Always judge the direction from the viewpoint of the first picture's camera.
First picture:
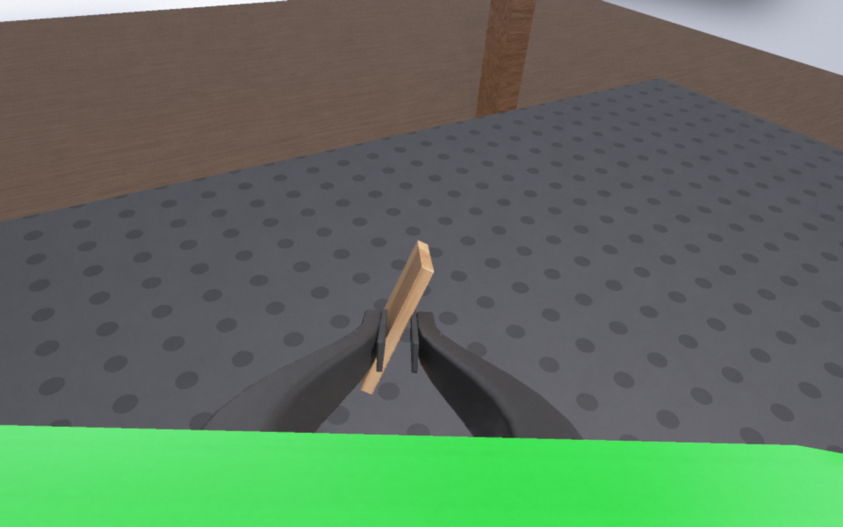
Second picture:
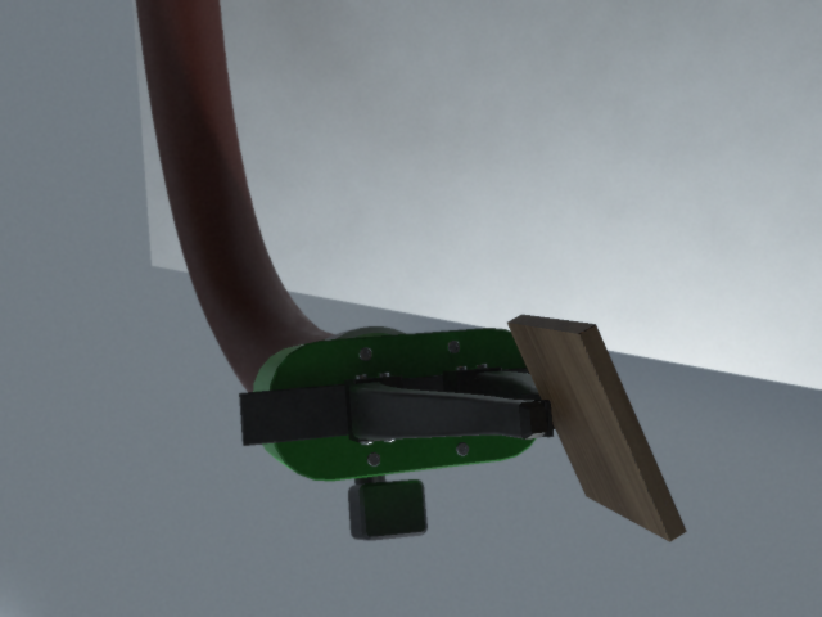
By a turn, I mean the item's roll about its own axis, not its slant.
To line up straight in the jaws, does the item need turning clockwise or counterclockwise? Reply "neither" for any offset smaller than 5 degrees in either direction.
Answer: Counterclockwise
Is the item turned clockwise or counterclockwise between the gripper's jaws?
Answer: Clockwise
